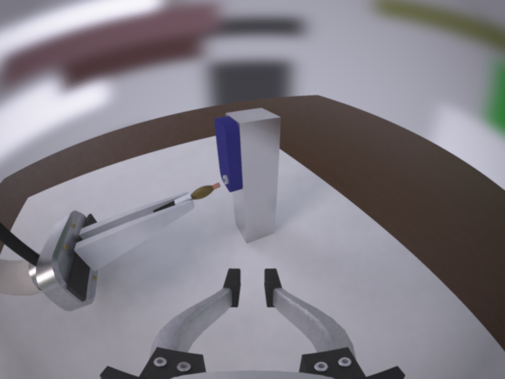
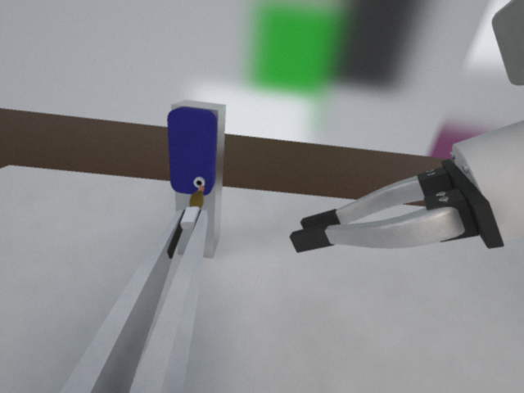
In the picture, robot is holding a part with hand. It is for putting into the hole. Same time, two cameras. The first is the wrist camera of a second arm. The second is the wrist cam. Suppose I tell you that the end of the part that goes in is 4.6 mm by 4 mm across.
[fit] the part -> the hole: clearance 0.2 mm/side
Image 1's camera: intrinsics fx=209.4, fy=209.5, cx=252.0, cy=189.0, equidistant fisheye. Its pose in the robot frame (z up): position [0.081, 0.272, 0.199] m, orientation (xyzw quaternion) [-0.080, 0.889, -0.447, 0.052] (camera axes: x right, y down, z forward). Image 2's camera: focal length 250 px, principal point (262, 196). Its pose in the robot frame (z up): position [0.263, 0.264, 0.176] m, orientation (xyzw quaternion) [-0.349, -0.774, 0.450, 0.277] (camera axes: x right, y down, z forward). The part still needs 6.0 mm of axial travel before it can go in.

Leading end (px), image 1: (219, 184)
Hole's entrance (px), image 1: (224, 180)
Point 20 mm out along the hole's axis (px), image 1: (204, 185)
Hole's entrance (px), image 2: (199, 183)
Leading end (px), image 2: (201, 187)
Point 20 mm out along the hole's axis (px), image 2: (192, 193)
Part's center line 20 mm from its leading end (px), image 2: (196, 202)
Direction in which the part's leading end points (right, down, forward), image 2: [0.01, -0.58, 0.81]
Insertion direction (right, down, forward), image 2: [0.03, -0.44, 0.90]
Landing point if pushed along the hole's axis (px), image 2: (203, 184)
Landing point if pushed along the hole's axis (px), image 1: (225, 182)

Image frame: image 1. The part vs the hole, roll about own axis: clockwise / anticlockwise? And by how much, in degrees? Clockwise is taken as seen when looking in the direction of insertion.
Can't tell exactly from this view: somewhere between 8.0° clockwise and 37.0° anticlockwise. A closer look or another angle would help.

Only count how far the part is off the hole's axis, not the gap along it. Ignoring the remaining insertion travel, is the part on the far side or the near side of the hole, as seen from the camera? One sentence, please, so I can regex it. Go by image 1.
It is on the near side.

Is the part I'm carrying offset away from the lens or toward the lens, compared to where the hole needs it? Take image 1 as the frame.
It's offset toward the lens.

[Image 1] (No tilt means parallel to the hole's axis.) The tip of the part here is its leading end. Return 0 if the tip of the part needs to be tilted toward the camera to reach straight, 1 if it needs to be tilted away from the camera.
1

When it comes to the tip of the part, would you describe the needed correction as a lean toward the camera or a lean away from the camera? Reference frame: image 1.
Away

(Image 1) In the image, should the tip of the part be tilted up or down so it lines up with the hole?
down

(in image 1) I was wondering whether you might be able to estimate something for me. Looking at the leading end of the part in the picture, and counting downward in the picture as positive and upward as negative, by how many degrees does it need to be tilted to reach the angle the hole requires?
+9.0°
